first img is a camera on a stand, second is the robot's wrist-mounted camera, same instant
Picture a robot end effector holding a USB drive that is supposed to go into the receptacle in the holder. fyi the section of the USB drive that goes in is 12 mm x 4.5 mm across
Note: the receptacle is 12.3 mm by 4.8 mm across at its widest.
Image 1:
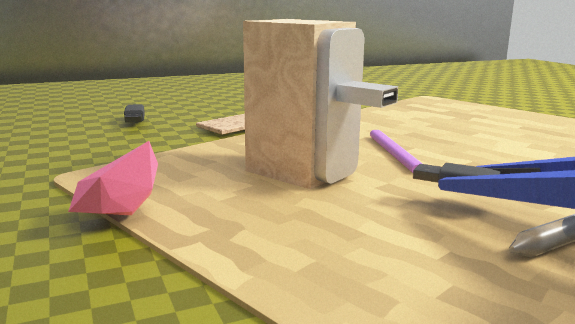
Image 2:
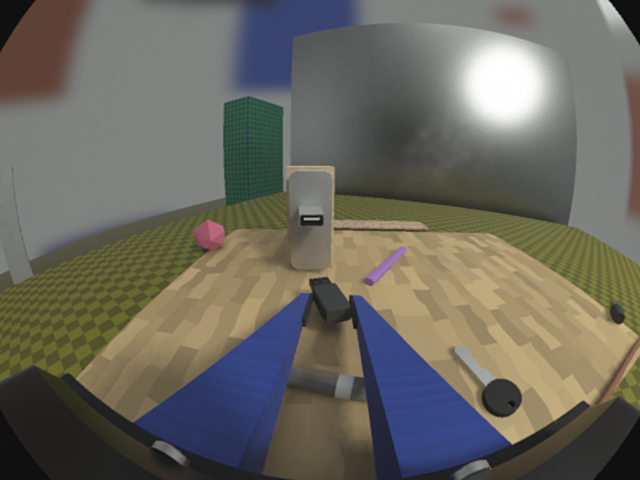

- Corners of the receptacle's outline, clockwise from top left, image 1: (383, 93), (396, 90), (395, 100), (383, 103)
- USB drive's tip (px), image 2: (318, 280)
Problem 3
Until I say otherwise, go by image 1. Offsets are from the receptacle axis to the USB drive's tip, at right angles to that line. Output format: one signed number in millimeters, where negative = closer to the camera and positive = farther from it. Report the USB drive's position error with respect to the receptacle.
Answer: 12.1
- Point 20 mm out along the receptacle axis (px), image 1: (429, 102)
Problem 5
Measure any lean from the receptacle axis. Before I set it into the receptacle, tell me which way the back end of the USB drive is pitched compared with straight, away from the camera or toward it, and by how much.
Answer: Away from the camera by 11.2°
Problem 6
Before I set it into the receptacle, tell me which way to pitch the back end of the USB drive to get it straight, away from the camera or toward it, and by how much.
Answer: Toward the camera by 11.2°
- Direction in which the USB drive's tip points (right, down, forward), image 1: [-0.89, -0.14, 0.44]
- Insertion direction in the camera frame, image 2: [-0.09, -0.30, 0.95]
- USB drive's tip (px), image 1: (416, 170)
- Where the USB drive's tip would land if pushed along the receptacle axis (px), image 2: (316, 269)
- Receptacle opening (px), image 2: (311, 220)
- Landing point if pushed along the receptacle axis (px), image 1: (388, 164)
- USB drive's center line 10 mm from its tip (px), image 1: (437, 174)
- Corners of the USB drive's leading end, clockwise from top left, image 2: (308, 278), (327, 276), (327, 282), (308, 285)
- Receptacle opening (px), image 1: (390, 96)
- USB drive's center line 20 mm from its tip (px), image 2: (328, 298)
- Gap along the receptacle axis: 14.8 mm
